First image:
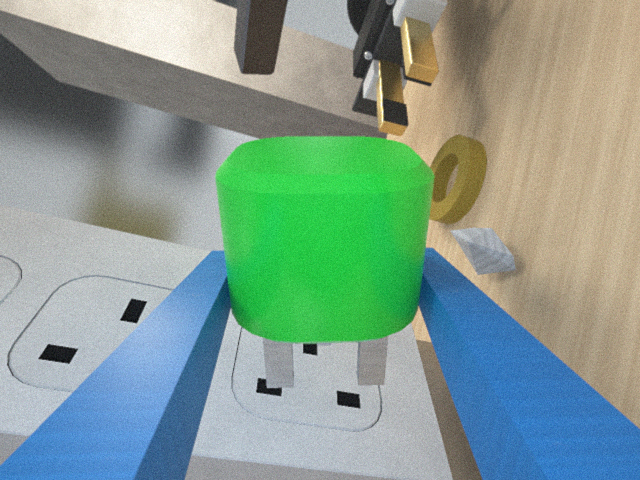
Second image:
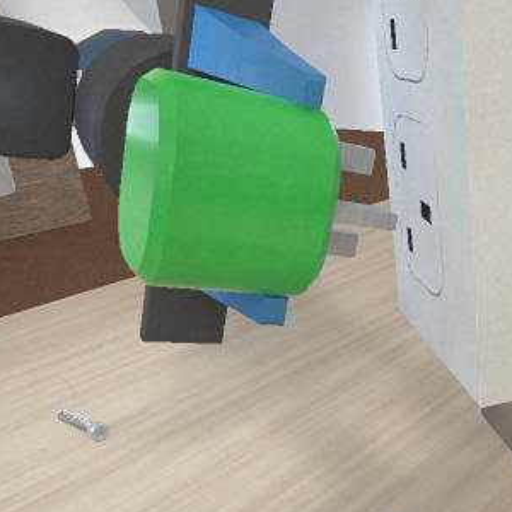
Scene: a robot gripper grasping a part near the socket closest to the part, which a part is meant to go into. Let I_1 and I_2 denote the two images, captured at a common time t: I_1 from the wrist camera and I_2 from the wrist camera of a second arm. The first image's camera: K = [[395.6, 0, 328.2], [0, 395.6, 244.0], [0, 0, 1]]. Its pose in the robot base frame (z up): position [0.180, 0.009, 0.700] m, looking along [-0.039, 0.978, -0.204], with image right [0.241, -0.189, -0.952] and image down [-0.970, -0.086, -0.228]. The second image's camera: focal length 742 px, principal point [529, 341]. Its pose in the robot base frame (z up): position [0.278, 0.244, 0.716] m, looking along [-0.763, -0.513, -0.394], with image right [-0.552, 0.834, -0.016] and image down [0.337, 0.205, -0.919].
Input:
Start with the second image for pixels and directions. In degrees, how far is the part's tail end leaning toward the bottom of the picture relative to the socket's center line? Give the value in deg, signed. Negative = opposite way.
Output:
-14

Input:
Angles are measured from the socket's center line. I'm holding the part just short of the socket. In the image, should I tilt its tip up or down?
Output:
Up

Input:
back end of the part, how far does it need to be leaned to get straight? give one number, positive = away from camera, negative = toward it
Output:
+15°

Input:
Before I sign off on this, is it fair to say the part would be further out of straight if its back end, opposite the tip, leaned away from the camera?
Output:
No

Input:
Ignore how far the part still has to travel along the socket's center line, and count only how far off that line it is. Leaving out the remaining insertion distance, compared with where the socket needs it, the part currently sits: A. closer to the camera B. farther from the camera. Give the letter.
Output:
B
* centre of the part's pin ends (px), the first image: [324, 355]
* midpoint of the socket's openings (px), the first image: [310, 363]
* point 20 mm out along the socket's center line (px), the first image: [331, 317]
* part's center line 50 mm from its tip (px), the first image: [324, 172]
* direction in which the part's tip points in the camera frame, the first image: [0.00, 0.90, 0.43]
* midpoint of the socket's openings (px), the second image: [416, 205]
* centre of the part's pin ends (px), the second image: [378, 212]
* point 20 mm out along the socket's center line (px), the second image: [336, 214]
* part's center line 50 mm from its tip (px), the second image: [160, 177]
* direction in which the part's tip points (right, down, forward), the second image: [0.79, 0.04, 0.62]
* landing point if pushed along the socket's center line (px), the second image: [413, 208]
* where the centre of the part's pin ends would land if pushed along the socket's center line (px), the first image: [314, 375]

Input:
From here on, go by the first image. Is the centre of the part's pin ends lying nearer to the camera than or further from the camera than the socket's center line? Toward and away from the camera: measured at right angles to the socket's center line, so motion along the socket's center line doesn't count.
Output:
nearer
